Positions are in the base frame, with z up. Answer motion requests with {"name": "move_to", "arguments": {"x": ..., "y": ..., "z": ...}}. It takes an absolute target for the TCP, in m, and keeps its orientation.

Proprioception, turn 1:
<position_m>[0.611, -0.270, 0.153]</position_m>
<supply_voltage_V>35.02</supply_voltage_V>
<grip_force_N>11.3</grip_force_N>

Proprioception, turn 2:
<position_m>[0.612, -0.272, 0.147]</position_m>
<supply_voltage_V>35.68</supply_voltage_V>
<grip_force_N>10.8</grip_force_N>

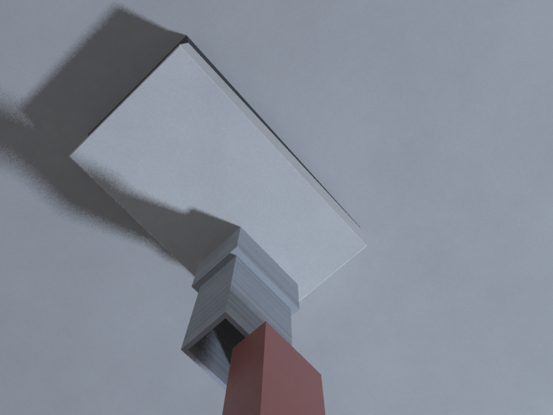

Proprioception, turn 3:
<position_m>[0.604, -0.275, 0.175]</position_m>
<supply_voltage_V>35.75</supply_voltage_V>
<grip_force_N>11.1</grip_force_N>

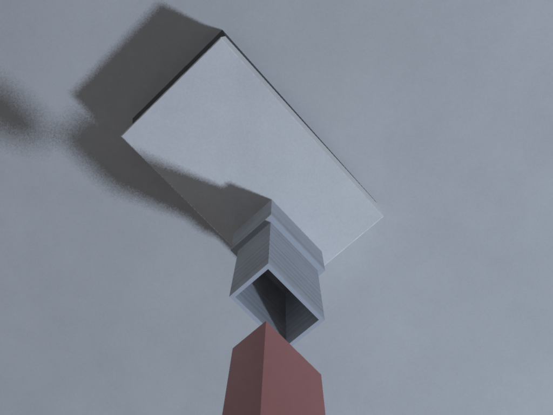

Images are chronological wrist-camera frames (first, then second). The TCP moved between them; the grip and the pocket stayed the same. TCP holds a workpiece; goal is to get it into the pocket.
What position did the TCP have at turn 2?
[0.612, -0.272, 0.147]

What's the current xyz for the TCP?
[0.604, -0.275, 0.175]

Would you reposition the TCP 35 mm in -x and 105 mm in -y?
{"name": "move_to", "arguments": {"x": 0.569, "y": -0.380, "z": 0.175}}
